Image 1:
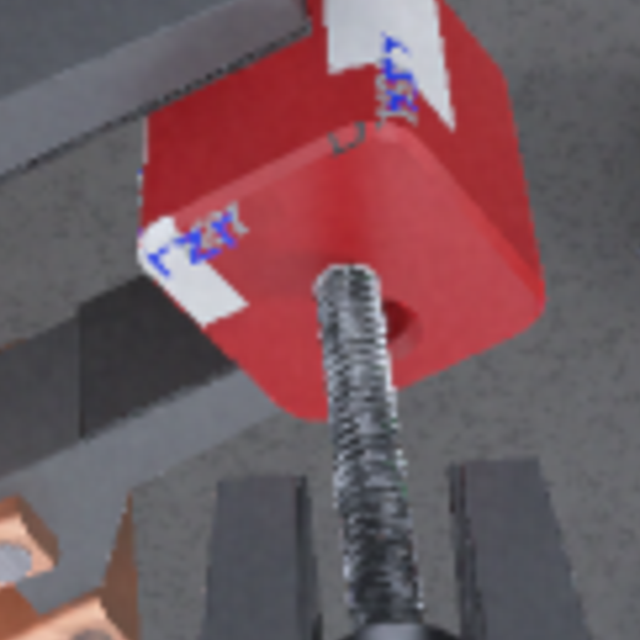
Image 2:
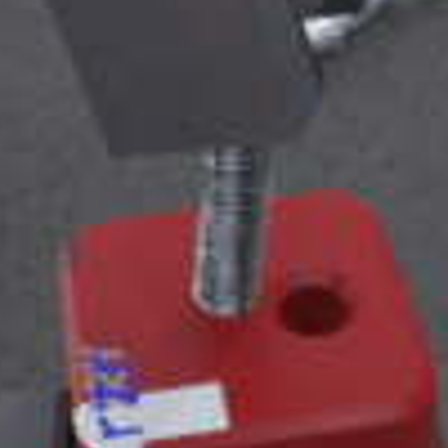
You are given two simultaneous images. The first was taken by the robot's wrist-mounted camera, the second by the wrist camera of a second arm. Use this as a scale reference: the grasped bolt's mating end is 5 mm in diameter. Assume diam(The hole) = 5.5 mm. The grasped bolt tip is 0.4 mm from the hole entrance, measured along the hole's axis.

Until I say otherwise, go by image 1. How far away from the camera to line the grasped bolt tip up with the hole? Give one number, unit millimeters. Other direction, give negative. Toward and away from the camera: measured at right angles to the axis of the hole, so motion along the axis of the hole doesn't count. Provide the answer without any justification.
6.3
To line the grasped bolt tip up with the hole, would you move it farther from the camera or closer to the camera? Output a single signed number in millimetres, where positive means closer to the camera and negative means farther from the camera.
-6.3
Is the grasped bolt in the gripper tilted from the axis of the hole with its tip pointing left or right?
left
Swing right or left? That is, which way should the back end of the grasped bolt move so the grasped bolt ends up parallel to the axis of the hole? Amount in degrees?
left, 2°
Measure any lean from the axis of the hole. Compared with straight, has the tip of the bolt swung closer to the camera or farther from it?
closer
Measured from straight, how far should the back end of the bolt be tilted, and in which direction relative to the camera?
7°, toward the camera
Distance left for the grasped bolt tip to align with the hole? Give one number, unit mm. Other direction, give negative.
-2.0
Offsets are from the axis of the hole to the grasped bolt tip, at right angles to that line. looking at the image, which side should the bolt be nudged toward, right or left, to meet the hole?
right
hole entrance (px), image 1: [375, 331]
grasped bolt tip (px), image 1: [345, 281]
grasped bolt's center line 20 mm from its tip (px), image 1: [379, 553]
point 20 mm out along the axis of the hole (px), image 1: [398, 584]
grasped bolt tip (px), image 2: [225, 295]
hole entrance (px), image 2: [312, 300]
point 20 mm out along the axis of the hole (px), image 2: [304, 72]
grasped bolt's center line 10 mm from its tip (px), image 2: [236, 185]
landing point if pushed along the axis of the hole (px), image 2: [225, 300]
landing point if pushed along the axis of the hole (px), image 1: [345, 276]
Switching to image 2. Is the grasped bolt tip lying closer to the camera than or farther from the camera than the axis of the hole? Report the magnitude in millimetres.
farther, 0.3 mm
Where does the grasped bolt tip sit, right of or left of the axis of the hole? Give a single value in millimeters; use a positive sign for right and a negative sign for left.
-6.6
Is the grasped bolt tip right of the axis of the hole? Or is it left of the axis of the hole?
left
